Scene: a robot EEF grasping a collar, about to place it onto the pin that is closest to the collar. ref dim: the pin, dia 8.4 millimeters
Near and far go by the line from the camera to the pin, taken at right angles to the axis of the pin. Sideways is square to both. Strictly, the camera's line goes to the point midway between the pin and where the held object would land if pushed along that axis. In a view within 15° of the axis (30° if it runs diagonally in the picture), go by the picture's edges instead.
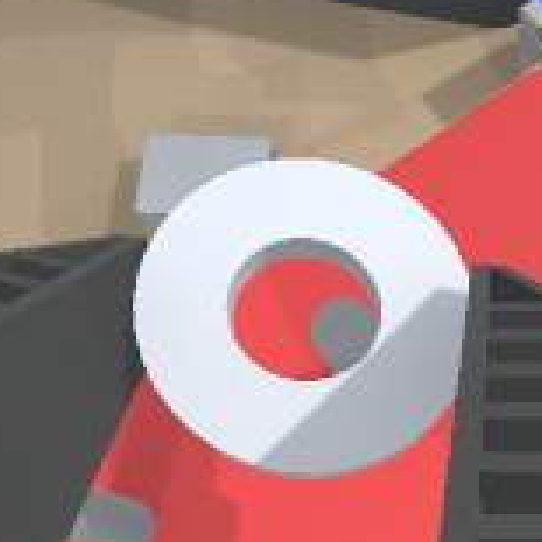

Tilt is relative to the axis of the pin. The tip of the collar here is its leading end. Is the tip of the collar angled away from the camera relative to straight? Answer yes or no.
yes
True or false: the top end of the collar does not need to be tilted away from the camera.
False
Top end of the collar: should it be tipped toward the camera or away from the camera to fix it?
away
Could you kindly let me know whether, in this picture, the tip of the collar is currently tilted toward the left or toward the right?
The tip is tilted toward the left.
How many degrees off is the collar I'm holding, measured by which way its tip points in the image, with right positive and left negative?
-8°
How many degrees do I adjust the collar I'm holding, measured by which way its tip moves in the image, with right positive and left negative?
8°
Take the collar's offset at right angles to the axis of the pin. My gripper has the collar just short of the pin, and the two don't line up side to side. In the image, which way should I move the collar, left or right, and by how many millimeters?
Right, 3.6 mm
